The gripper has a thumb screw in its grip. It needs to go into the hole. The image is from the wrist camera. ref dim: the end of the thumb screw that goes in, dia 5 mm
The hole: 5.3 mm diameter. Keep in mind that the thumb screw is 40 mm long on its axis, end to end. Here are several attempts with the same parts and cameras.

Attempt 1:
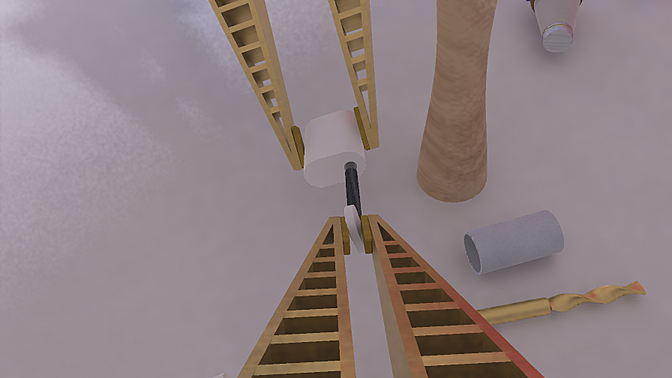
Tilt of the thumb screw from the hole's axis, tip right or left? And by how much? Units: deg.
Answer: 0°
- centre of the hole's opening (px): (350, 167)
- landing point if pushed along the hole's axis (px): (350, 167)

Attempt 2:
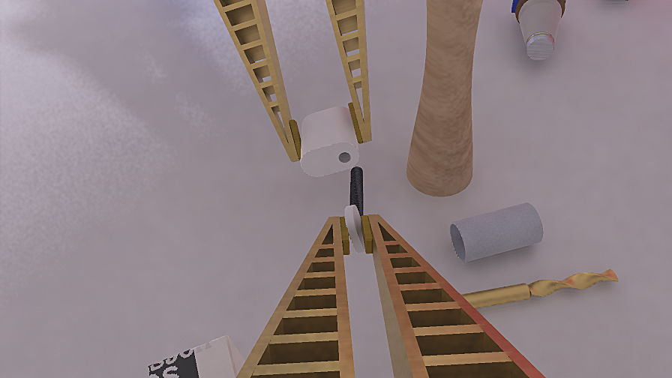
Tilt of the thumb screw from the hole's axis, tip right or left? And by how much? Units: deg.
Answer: right, 5°
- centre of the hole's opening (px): (344, 157)
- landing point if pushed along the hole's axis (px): (353, 149)

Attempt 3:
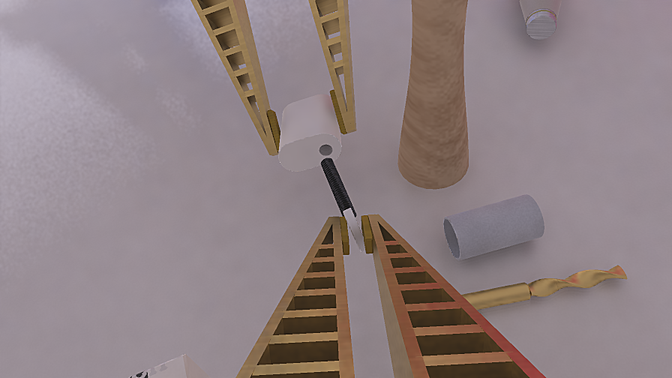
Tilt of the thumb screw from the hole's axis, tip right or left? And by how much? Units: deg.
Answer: left, 16°
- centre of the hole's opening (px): (325, 150)
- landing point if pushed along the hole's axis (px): (326, 152)

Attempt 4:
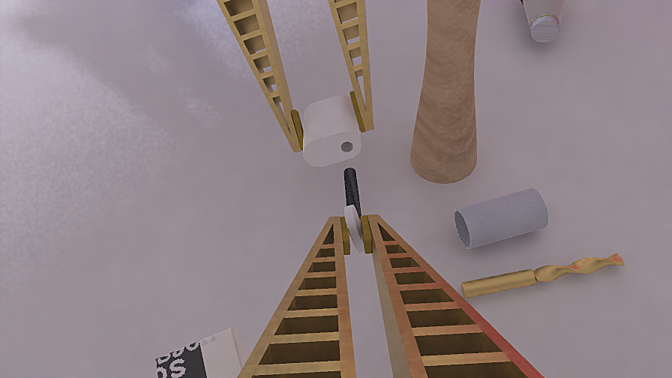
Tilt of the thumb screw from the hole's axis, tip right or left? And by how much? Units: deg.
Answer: 0°
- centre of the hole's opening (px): (347, 147)
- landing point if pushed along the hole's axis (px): (347, 147)

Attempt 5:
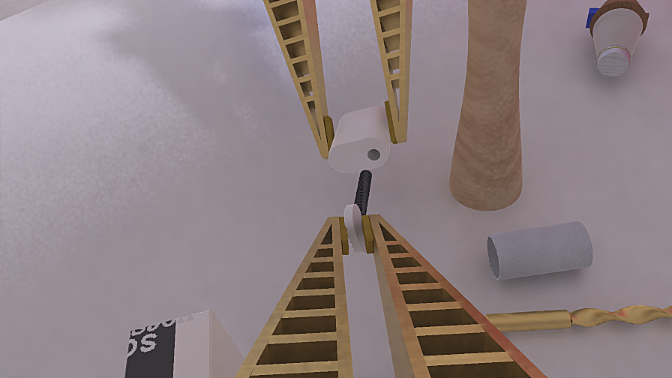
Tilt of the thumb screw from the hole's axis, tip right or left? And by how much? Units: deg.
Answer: 0°
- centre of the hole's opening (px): (373, 154)
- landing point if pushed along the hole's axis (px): (368, 162)

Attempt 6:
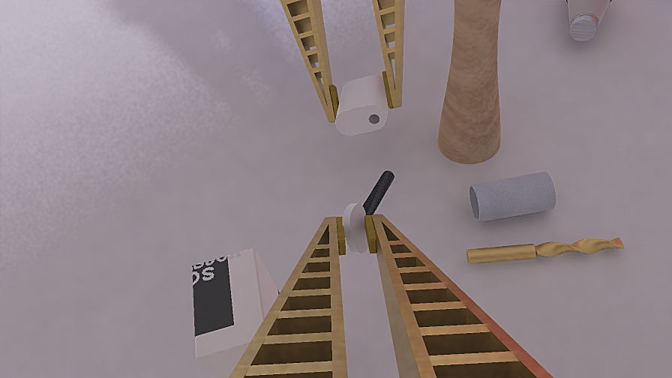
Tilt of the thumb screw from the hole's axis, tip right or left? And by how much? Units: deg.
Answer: right, 18°
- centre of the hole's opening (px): (374, 119)
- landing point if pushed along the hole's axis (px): (391, 112)

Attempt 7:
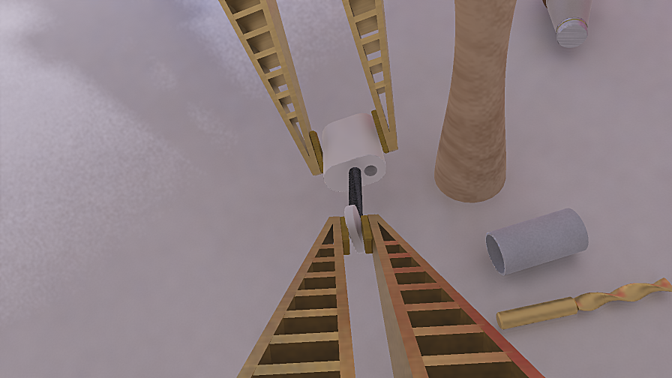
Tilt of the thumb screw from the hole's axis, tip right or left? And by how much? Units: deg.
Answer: right, 3°
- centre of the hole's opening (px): (370, 170)
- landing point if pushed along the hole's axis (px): (354, 169)

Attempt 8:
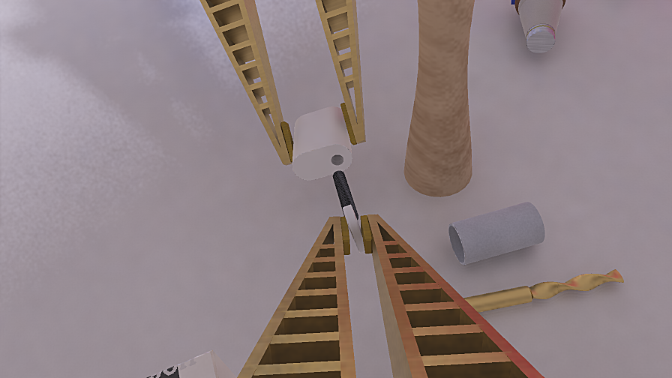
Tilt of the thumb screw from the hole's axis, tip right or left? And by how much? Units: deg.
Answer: left, 7°
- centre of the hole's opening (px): (337, 160)
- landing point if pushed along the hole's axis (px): (337, 160)
